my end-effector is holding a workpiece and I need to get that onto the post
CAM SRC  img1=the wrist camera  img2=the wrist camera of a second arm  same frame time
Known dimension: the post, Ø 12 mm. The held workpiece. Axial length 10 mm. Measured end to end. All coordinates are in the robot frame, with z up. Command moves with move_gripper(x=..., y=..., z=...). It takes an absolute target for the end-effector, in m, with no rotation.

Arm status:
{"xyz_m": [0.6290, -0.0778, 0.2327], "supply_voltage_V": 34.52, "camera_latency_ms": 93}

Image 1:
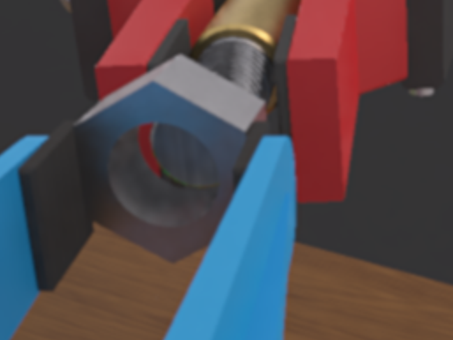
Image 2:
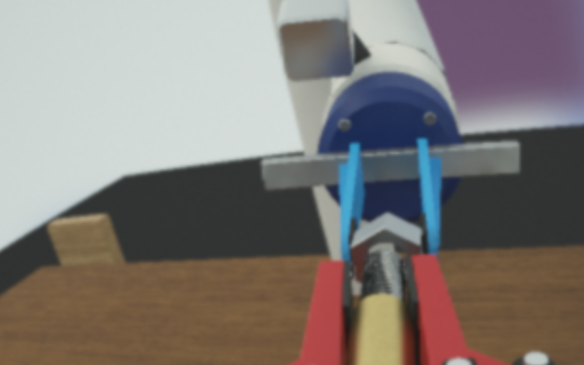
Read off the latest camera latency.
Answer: 93 ms
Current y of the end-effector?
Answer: -0.0778
